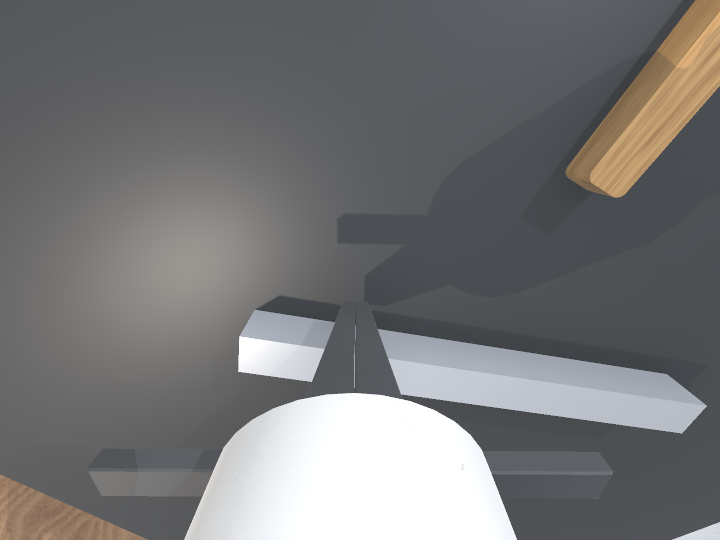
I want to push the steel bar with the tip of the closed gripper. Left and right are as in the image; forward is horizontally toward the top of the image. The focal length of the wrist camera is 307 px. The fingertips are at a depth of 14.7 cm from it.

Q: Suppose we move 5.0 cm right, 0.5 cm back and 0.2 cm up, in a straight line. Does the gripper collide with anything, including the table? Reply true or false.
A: false

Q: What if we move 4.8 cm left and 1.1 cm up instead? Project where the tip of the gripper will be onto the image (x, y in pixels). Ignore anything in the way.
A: [247, 329]

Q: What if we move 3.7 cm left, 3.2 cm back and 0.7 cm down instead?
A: [288, 358]

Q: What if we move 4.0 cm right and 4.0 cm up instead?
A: [463, 376]

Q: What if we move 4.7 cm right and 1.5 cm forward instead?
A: [456, 288]

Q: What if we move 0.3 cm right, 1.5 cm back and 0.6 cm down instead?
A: [360, 333]

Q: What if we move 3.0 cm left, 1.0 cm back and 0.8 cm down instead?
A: [298, 323]
